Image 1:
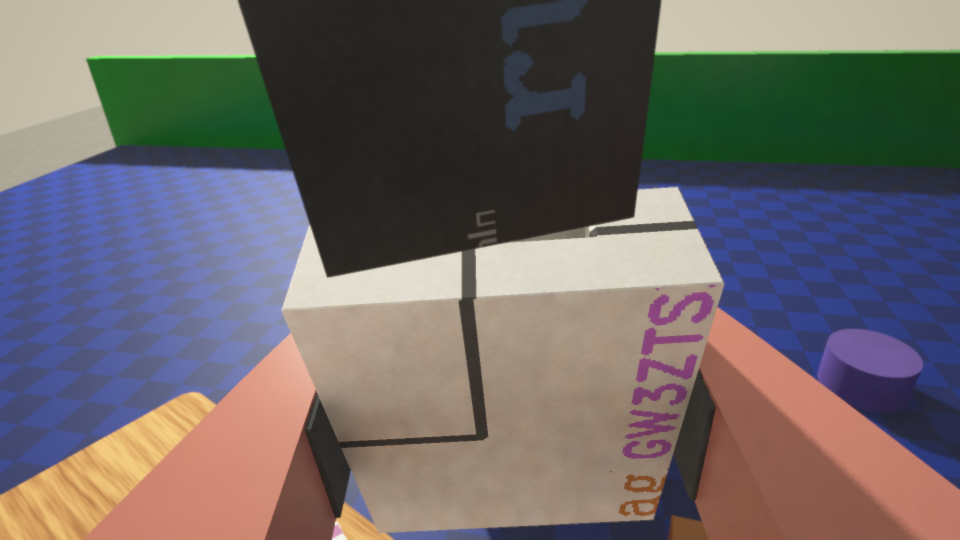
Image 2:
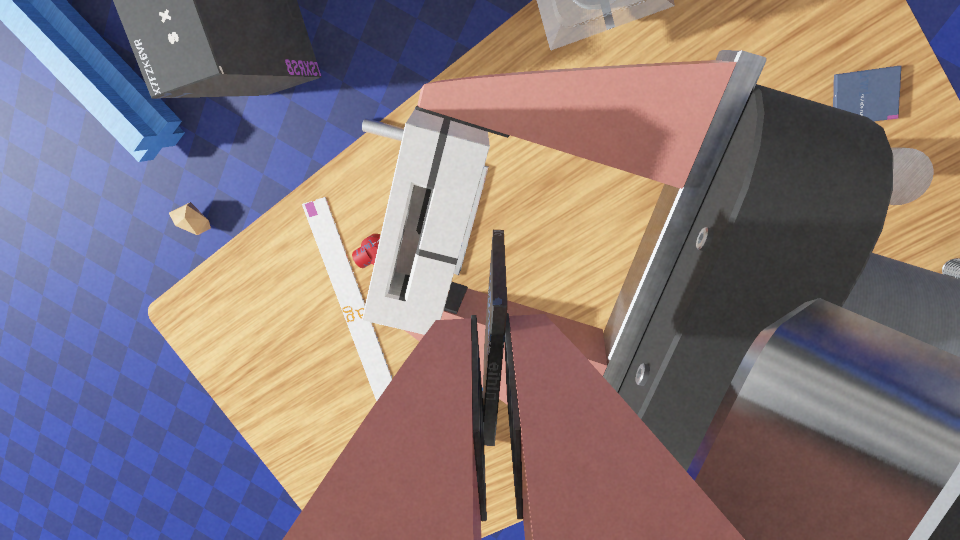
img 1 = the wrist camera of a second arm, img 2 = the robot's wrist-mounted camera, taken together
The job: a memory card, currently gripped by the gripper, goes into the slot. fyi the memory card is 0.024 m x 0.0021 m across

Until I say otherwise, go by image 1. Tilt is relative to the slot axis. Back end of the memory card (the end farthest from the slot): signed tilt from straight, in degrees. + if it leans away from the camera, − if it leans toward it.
2°
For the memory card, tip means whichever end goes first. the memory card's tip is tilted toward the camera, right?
yes
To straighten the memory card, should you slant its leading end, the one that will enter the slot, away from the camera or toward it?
away
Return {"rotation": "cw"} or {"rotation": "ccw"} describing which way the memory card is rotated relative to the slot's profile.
{"rotation": "ccw"}
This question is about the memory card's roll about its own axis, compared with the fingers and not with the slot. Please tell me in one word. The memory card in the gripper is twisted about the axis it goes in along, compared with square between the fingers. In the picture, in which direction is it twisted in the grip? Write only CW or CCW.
CW
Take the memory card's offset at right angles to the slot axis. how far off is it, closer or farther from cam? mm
closer, 18.2 mm
